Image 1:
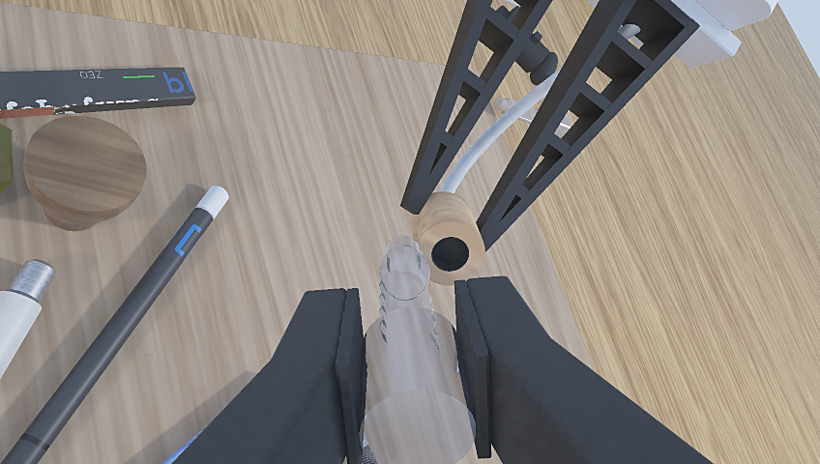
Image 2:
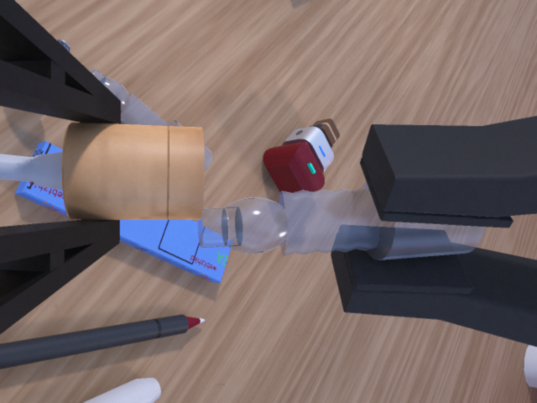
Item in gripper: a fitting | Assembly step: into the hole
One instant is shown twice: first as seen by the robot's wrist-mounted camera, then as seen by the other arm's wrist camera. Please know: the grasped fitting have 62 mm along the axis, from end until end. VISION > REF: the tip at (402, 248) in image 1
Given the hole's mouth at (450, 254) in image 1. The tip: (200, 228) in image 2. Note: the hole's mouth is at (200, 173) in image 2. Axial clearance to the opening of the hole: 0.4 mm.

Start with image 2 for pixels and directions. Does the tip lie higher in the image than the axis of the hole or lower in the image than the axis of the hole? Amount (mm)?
Lower, 11.0 mm
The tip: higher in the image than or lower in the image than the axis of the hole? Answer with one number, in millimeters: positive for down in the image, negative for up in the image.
11.0
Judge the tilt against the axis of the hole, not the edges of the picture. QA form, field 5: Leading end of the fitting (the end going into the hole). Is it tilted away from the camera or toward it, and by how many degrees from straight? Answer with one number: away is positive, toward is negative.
-3°
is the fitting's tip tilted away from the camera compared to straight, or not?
no
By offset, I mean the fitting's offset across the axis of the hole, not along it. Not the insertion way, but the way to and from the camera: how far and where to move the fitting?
5.7 mm closer to the camera
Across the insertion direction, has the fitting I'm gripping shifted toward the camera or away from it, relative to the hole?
It has shifted away from the camera.
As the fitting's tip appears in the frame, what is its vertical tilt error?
Tip tilted down
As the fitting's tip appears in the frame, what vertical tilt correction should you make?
Tip tilted up
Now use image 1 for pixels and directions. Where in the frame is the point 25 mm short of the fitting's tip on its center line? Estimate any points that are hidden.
(407, 304)
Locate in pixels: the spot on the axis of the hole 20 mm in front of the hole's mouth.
(459, 291)
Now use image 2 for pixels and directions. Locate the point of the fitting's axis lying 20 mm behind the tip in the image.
(292, 223)
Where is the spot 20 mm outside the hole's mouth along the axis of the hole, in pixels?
(299, 175)
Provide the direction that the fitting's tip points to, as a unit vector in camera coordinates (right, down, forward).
[-0.96, 0.04, -0.26]
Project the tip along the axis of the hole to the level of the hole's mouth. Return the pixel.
(197, 228)
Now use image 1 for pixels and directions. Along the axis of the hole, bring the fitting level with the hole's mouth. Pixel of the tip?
(402, 248)
